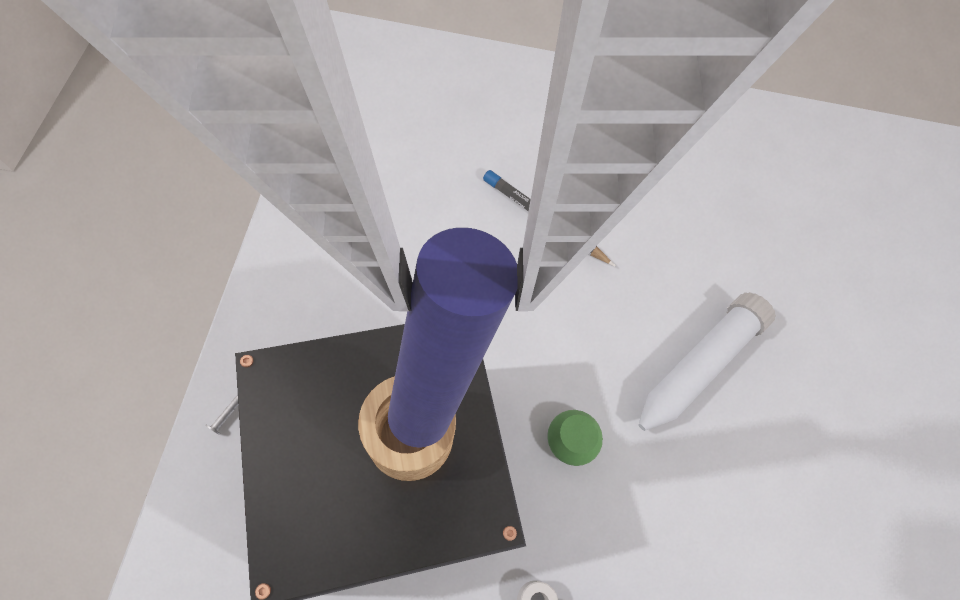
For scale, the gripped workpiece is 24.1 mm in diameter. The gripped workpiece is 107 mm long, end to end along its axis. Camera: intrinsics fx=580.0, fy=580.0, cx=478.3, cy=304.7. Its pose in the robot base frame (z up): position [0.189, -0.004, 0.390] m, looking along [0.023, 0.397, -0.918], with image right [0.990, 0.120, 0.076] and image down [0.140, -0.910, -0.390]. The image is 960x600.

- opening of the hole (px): x=407, y=421
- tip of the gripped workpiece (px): x=419, y=416
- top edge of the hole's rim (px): x=409, y=389
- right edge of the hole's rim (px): x=439, y=421
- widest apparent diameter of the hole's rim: 65 px
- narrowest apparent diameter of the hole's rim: 63 px
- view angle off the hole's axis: 12°
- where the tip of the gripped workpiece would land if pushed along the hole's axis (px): x=419, y=425
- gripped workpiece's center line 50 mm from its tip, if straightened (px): x=416, y=381

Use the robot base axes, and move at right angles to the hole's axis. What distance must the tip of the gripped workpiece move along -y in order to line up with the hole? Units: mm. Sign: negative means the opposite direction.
-1.0

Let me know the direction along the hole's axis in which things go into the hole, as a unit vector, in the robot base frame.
[0.00, 0.00, -1.00]

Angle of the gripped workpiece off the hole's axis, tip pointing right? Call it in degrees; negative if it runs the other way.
-7

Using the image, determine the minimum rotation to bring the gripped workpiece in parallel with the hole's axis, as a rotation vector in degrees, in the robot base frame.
[7, -6, 0]

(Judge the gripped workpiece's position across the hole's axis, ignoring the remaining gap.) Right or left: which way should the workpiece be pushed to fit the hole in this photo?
It should be pushed to the left.

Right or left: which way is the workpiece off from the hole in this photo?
It's off to the right.

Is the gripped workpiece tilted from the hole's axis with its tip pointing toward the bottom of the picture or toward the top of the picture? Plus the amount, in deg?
down, 6°

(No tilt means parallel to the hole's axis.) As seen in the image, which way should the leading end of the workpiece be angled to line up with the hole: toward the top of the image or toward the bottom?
top

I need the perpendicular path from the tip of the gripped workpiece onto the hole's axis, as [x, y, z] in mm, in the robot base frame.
[-5.3, 1.0, 0.0]

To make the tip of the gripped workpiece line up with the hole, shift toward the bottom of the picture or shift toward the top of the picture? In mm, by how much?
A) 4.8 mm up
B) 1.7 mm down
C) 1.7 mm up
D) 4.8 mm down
C
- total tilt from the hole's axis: 9°
